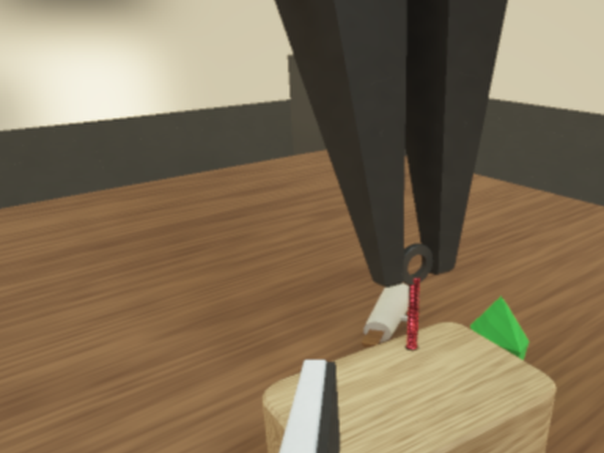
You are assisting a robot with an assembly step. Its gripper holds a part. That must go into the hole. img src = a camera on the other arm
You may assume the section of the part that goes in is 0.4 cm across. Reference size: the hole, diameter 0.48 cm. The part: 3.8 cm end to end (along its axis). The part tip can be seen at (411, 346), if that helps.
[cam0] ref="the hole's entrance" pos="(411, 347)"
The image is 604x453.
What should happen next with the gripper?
It's lined up and straight, so slide it straight in.
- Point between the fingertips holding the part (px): (414, 278)
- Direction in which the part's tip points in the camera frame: [-0.01, 0.89, 0.46]
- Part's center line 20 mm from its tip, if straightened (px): (413, 295)
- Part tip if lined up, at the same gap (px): (411, 346)
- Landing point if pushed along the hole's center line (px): (411, 347)
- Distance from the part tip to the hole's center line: 0.0 cm
